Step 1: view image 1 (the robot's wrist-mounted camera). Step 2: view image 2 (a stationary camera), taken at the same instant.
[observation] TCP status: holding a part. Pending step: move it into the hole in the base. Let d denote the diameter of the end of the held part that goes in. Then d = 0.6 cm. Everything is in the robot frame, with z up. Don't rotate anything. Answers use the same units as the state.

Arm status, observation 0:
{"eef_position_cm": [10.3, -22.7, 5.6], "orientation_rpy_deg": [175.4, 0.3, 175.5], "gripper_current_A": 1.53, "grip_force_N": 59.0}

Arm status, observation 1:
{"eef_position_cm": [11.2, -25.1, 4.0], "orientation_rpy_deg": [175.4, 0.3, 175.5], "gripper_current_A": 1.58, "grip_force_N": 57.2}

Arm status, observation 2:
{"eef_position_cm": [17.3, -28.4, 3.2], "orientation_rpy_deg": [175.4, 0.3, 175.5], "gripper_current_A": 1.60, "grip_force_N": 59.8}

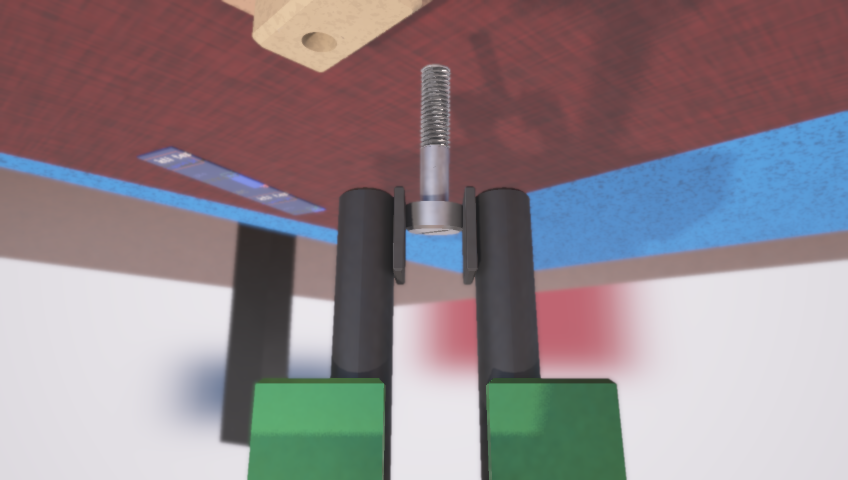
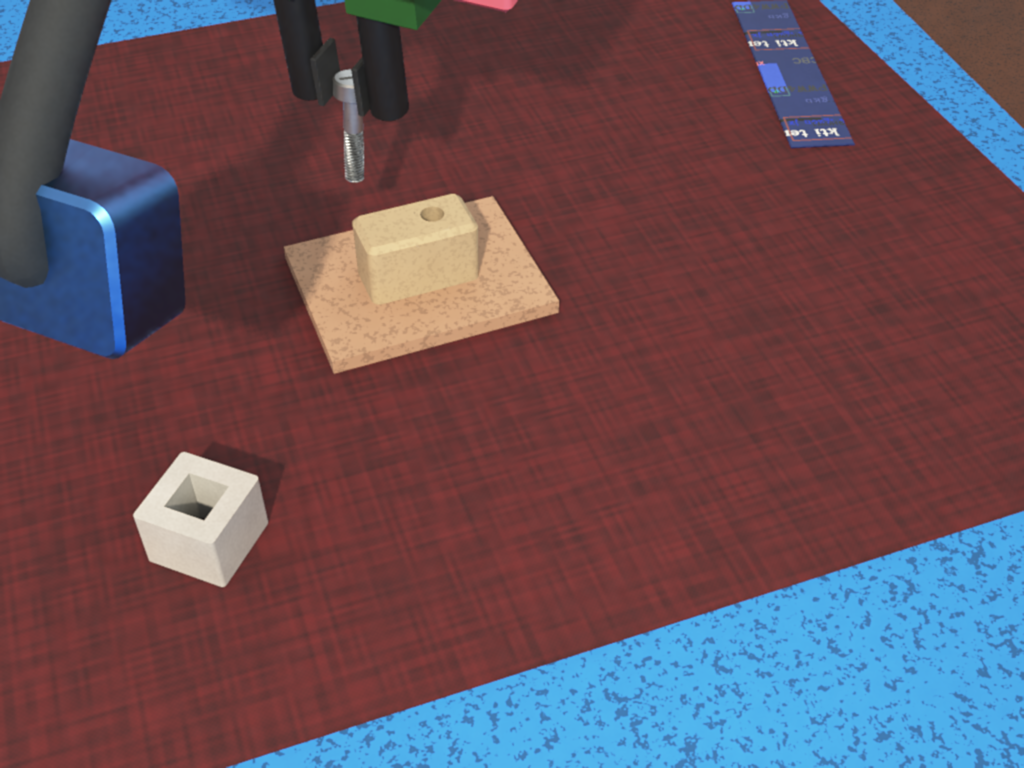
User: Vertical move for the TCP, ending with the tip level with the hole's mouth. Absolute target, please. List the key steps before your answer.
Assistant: Now at [17.3, -28.4, 3.2]
Move by [0.0, 0.0, -0.8]
x: 17.3 + 0.0 = 17.3
y: -28.4 + 0.0 = -28.4
z: 3.2 - 0.8 = 2.4
Answer: [17.3, -28.4, 2.4]
